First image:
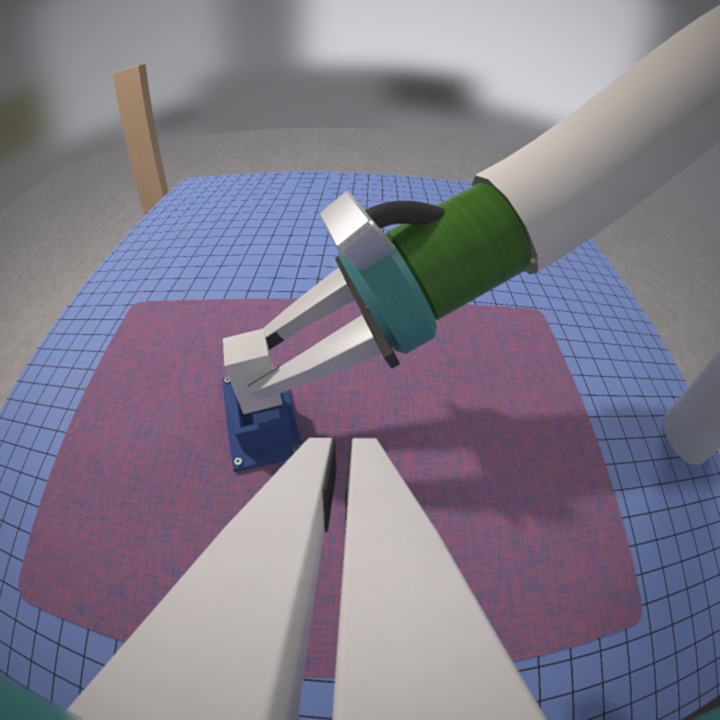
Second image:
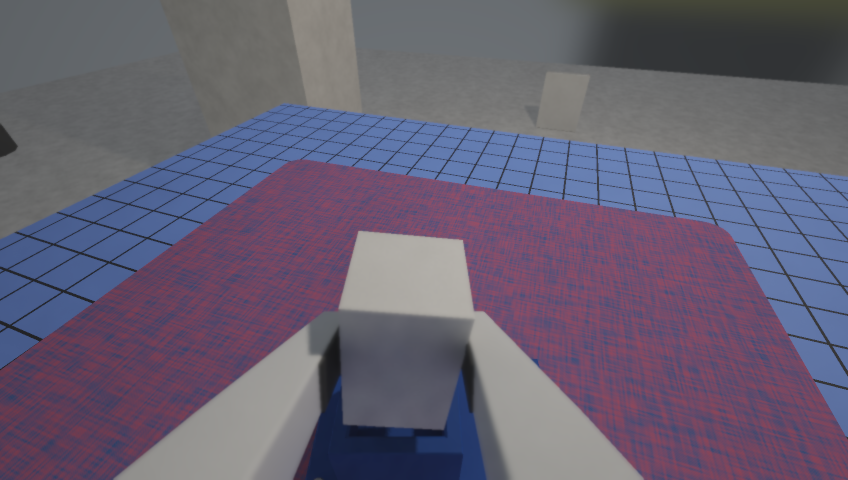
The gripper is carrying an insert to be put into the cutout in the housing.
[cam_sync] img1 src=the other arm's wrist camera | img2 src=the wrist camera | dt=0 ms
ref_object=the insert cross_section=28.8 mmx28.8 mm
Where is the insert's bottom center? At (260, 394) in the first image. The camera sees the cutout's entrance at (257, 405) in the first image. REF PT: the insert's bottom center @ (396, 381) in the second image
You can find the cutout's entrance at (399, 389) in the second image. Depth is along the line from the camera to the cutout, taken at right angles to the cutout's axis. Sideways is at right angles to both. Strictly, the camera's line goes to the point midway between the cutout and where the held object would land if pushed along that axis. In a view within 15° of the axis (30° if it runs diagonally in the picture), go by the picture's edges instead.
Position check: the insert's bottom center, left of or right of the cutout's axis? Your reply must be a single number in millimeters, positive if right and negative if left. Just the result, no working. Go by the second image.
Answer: -0.5
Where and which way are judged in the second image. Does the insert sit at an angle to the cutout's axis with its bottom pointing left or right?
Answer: left
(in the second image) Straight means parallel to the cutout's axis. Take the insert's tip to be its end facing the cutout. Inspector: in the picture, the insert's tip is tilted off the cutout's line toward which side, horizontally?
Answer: Left
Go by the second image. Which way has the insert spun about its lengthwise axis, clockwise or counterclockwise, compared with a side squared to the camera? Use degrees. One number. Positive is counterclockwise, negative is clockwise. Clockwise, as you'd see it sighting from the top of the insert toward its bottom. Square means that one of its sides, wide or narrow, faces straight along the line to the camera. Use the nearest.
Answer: 2
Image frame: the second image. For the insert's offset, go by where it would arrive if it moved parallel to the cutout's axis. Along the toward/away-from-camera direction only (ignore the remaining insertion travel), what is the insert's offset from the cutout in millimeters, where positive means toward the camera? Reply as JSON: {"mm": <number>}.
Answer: {"mm": 4.2}
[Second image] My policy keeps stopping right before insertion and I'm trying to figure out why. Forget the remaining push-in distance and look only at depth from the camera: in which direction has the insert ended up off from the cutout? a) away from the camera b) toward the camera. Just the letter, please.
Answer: b
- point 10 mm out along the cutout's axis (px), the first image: (255, 398)
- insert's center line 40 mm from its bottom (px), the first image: (247, 354)
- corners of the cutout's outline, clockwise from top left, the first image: (236, 394), (273, 386), (280, 417), (241, 426)
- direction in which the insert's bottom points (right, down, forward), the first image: [0.04, 0.73, 0.69]
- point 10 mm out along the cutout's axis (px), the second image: (397, 373)
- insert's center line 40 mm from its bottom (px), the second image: (407, 290)
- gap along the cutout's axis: 12.4 mm
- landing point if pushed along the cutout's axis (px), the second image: (398, 401)
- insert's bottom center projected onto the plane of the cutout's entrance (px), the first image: (263, 404)
